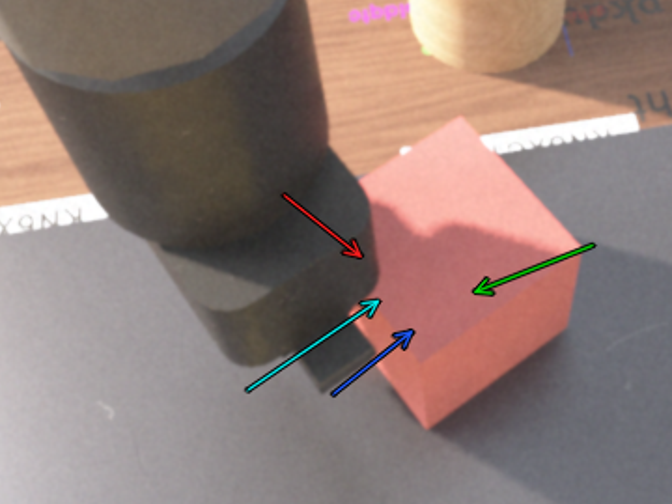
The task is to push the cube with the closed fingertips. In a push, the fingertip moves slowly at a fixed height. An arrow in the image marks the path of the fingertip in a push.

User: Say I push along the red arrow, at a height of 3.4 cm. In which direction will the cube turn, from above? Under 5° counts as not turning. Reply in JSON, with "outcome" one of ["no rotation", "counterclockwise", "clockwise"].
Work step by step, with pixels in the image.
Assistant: The push goes from [284, 195] to [360, 255].
In the image, it goes mostly right.
The center of mass is at [443, 274]. Projected to the push's height, it's at [443, 266].
The push's line passes below the center of mass.
Pushing right, below the center of mass, turns it counterclockwise.
Answer: {"outcome": "counterclockwise"}
